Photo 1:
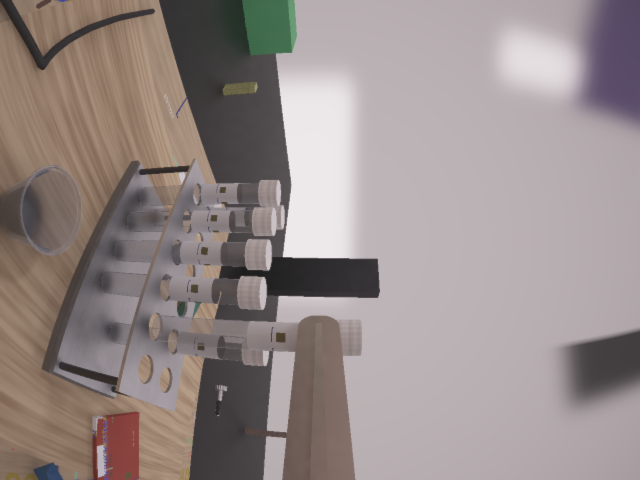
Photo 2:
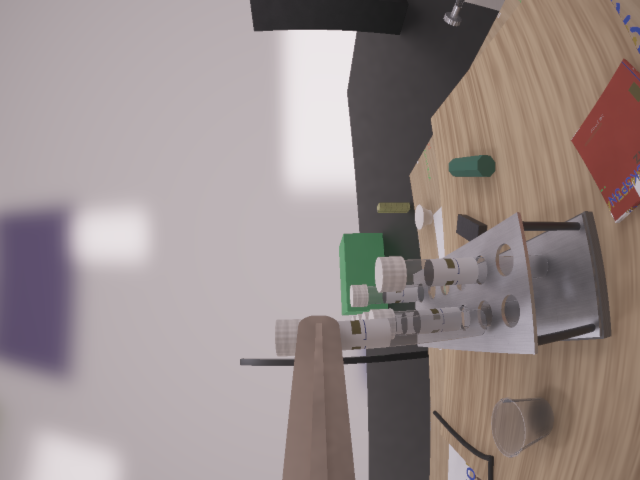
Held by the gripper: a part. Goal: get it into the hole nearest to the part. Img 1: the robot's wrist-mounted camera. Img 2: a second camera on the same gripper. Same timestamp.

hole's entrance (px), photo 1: (156, 326)
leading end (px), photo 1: (158, 327)
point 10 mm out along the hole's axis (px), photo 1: (170, 328)
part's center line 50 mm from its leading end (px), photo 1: (236, 334)
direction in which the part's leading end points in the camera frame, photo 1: [-1.00, 0.00, 0.05]
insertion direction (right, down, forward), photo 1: [-1.00, -0.02, 0.04]
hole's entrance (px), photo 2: (484, 314)
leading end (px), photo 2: (480, 322)
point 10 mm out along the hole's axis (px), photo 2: (470, 316)
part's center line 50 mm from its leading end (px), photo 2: (401, 331)
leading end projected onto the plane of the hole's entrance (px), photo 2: (486, 321)
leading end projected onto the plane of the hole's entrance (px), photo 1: (152, 327)
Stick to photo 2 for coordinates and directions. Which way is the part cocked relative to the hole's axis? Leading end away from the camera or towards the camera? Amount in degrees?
towards, 0.7°
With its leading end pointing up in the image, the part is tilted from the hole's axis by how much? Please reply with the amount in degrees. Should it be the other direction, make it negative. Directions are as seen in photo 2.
+0.8
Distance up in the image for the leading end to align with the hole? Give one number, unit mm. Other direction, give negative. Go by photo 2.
+4.0
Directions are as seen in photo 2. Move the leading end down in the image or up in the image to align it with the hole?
up
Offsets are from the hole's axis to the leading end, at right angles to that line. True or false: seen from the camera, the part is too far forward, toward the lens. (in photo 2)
True
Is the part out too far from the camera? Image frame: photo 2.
No
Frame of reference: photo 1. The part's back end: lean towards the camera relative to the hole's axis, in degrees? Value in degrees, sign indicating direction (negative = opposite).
+0.5
